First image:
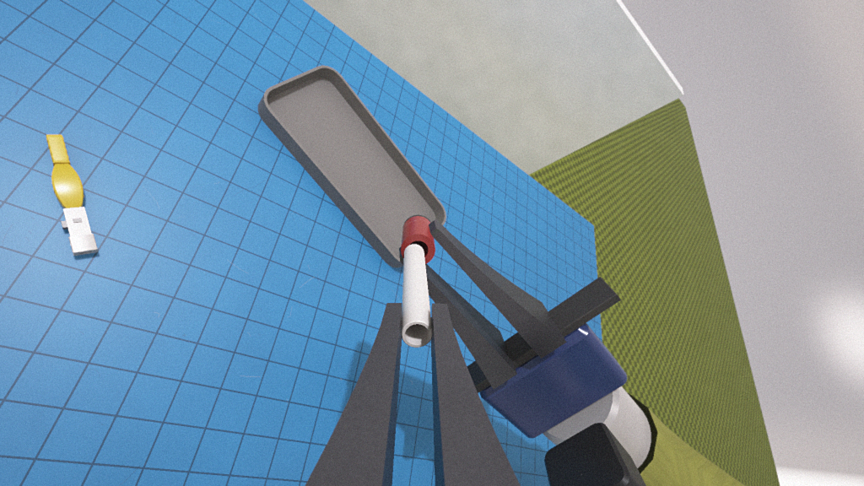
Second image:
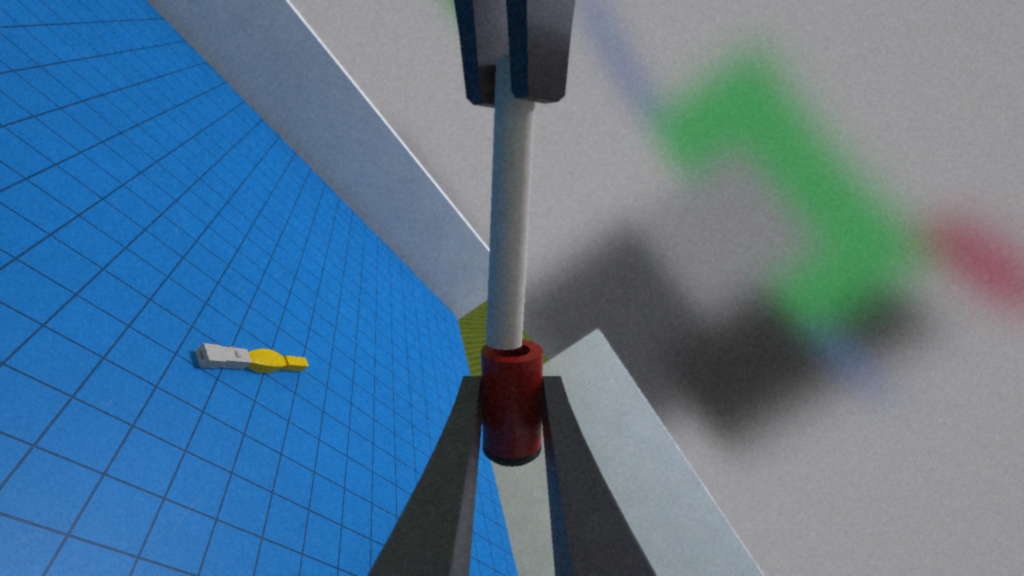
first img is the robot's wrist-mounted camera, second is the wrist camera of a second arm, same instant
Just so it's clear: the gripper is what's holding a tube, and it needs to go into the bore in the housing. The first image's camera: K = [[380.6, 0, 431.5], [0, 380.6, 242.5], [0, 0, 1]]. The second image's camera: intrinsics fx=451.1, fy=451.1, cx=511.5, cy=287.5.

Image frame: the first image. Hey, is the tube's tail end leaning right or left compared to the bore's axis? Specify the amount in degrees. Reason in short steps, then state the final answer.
Leading end at [414, 253]
50 mm back along its center line: [416, 305]
If it were straight, that would be at [413, 312]
The difference has a component of 2.7 px right
At about 2.91 px/mm, that's 2.7 / 2.91 = 0.9 mm
Its tail end leans asin(0.9 / 50) = 1° that way, so its leading end points left
Answer: right, 1°
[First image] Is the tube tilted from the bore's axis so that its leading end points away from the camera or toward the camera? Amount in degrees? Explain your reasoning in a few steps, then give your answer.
If it were straight, the tube would be seen about 24° from end-on
It's seen about 21° from end-on
Its tail end leans 24 - 21 = 3° toward the camera, so its leading end points away from the camera
Answer: away, 3°
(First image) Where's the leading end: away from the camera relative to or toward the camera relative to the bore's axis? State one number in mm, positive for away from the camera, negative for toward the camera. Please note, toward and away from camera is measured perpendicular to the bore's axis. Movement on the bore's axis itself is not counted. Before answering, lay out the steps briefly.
The first image: leading end at [414, 253], bore at [418, 250]
The second image: leading end at [503, 343], bore at [511, 349]
Let g be the gap along the axis, d the offset away from the first image's camera, and s the offset to the right in the first image
s ≈ -1.8 mm
In the first image it looks 1.6 mm out along the axis: 0.39 g + 0.92 d + 0.01 s = 1.6
In the second image it looks 1.7 mm out along the axis: 0.93 g - 0.28 d - 0.25 s = 1.7
Solving: g = 1.7 mm, d = 1.1 mm
Answer: 1.1
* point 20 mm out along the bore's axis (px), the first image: [418, 268]
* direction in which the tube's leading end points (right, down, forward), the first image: [-0.06, -0.33, 0.94]
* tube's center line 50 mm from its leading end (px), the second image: [513, 142]
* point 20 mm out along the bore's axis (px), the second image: [511, 274]
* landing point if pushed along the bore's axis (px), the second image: [504, 349]
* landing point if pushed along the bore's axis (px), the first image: [414, 252]
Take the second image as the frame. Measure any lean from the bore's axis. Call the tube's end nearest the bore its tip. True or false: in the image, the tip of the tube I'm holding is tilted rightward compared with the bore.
False
